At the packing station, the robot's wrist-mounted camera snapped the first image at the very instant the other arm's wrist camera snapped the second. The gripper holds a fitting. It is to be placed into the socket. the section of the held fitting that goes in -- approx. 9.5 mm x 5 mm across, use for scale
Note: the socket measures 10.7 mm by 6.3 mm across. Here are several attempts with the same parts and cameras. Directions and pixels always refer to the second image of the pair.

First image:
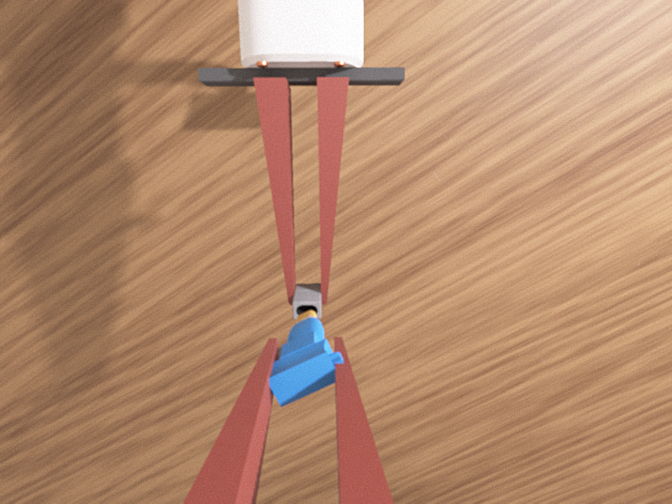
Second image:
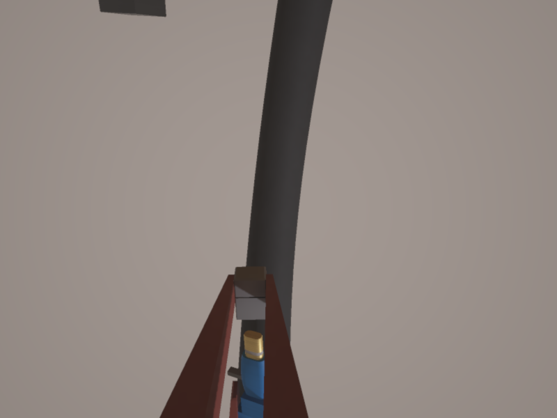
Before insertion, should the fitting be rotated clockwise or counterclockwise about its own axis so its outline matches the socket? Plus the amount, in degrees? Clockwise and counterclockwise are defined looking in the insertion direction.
Clockwise, 24°

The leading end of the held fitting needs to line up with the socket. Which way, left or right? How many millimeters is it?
0 mm
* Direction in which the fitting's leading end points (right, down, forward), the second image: [-0.03, -0.94, -0.33]

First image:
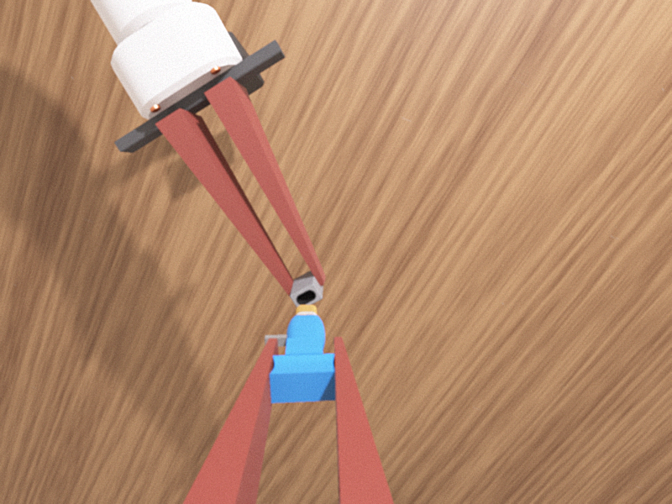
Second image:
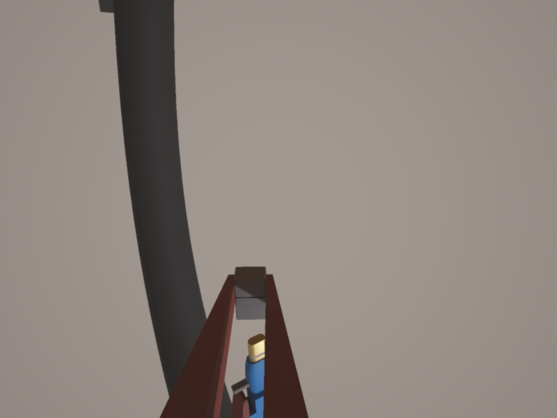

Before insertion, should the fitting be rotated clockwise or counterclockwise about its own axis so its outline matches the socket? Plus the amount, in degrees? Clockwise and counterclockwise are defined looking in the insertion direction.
Counterclockwise, 29°

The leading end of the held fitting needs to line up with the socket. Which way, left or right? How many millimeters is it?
Left, 2 mm
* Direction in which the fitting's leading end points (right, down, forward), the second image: [-0.04, -0.88, -0.47]
